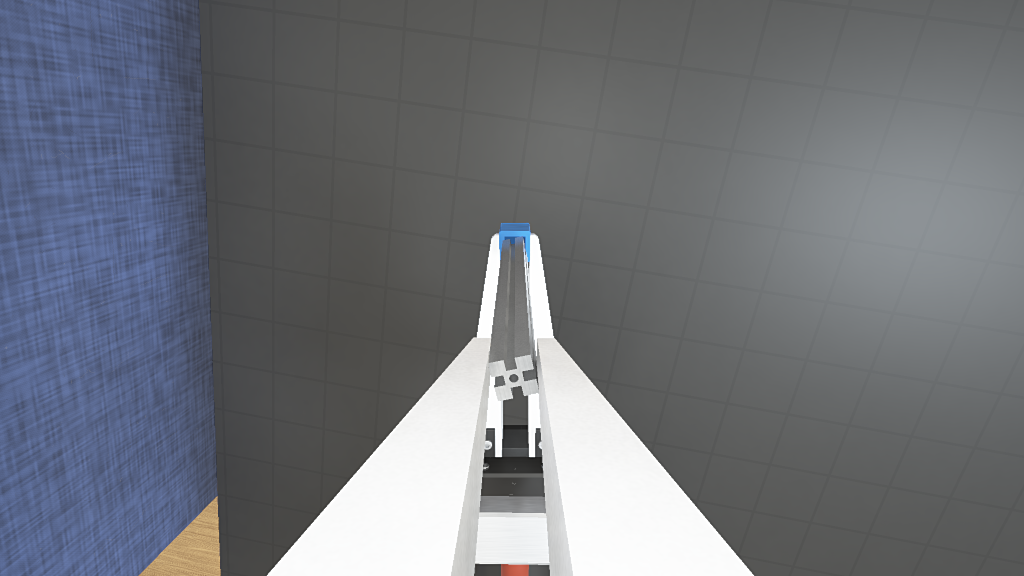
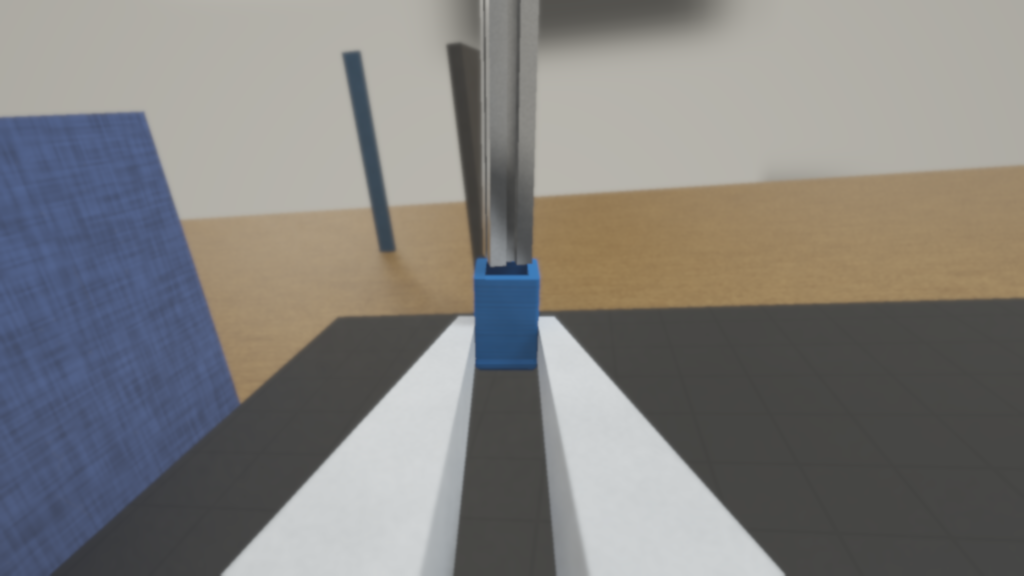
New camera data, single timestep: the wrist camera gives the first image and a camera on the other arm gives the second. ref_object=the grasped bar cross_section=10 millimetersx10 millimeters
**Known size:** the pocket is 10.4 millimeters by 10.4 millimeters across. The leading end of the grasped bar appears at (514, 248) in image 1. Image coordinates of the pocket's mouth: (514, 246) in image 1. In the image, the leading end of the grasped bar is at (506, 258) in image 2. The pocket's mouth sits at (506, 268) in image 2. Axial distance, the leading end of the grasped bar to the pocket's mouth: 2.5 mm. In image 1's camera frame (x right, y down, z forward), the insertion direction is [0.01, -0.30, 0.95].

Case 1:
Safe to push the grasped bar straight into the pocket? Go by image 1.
Not yet. Roll the grasped bar 12.6 degrees clockwise, as seen from its rear end. Then guide it straight in.
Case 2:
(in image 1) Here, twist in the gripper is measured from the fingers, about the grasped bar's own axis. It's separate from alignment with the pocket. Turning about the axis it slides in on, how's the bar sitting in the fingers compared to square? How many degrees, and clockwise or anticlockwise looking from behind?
13.2 degrees anticlockwise
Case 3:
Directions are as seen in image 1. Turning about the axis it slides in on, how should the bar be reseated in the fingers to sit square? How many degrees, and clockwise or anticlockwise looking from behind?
13.2 degrees clockwise
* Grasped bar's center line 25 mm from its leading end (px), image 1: (514, 260)
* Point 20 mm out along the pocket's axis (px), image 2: (507, 186)
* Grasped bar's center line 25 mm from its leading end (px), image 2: (507, 152)
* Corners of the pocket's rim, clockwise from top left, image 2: (486, 261), (527, 261), (528, 275), (484, 275)
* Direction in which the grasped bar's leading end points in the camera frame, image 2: [-0.01, 0.93, 0.37]
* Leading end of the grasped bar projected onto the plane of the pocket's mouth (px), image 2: (506, 268)
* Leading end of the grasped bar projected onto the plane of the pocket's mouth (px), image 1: (514, 246)
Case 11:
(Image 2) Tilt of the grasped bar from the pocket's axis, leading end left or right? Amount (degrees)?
0.0 degrees
